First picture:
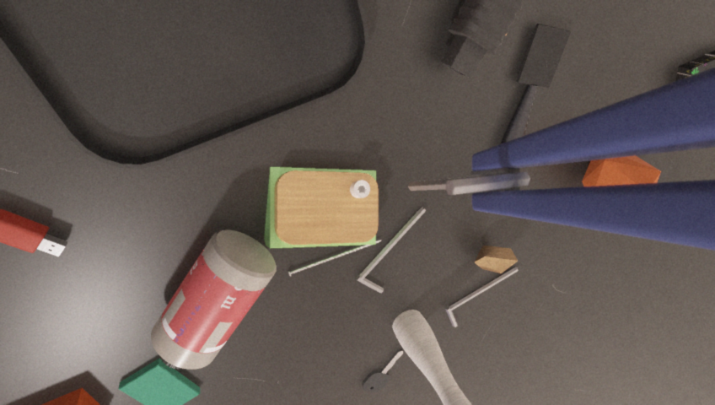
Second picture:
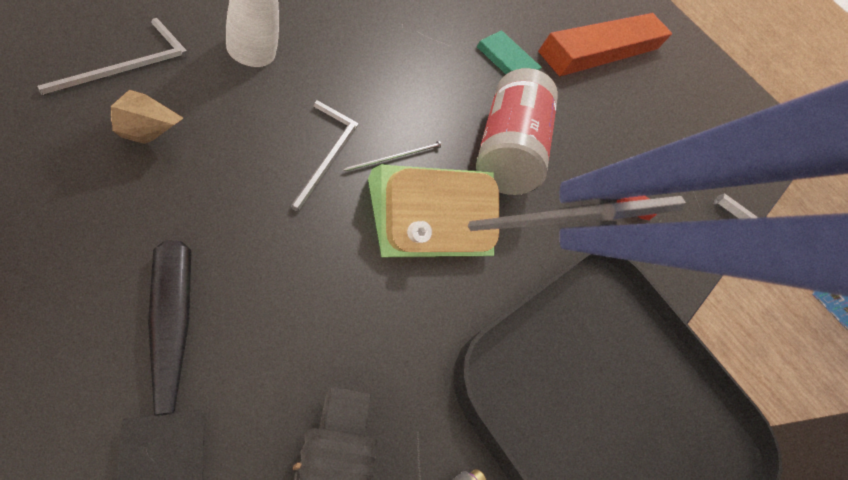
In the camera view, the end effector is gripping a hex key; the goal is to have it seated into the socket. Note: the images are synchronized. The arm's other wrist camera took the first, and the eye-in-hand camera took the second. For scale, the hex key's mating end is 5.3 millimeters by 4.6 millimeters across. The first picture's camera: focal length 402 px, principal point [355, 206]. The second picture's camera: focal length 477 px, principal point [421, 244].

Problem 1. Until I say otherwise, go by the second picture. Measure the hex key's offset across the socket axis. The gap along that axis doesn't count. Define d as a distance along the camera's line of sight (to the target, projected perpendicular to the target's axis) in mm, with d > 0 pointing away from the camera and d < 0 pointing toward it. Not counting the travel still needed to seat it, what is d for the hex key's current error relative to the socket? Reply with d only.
-3
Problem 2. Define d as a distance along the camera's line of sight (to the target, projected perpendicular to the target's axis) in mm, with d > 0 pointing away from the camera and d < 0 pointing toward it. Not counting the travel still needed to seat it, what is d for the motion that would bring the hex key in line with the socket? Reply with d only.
3
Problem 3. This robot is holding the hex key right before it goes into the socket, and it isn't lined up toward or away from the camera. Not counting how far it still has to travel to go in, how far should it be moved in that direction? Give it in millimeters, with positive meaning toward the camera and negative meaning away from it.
-3 mm
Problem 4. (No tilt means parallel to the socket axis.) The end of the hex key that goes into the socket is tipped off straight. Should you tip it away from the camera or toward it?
away
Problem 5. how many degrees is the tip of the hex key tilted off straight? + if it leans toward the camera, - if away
+2°
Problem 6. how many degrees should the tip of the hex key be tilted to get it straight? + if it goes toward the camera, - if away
-2°
